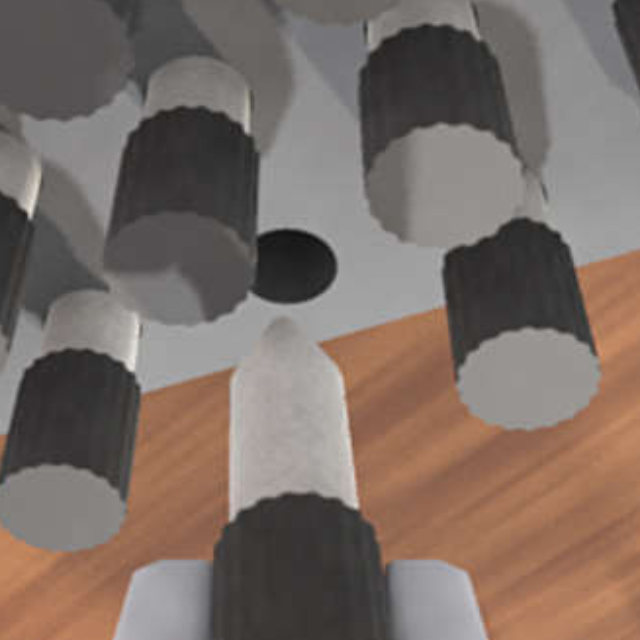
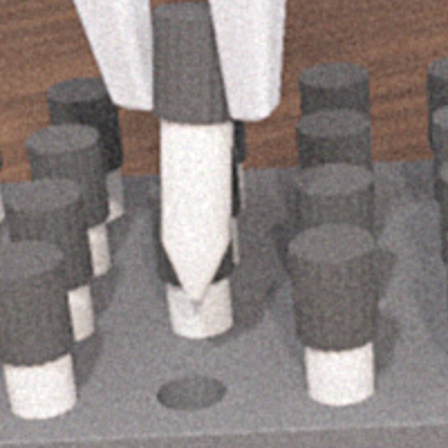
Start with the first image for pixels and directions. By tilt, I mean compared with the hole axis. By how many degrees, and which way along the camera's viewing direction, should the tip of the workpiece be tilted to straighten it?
8° toward the camera
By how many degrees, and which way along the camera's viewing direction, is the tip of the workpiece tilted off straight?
8° away from the camera
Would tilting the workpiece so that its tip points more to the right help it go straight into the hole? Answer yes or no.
yes
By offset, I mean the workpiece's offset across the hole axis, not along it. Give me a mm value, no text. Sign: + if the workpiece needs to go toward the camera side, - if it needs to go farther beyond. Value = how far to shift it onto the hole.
-5.2
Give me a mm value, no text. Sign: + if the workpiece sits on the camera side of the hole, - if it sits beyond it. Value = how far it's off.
5.2
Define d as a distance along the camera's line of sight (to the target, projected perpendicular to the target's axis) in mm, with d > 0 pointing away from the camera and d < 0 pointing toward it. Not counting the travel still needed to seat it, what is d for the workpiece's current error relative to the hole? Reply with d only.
-5.2
